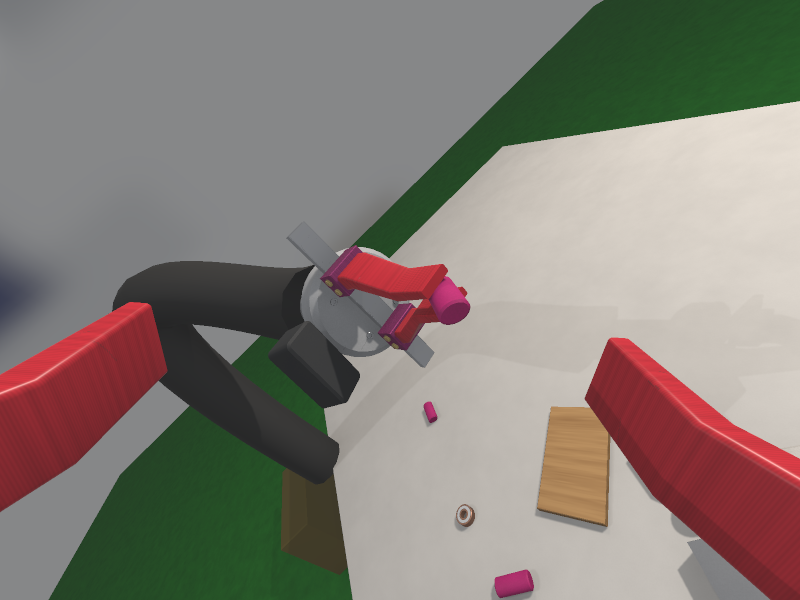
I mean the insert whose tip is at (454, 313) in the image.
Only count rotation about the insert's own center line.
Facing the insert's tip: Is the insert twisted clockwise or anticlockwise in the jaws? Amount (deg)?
clockwise, 11°
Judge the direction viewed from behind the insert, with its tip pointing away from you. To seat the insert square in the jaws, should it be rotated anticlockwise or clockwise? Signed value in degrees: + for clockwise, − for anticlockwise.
11
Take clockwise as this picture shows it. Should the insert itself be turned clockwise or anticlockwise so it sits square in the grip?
anticlockwise
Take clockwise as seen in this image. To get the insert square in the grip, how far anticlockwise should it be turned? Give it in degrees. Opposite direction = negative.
11
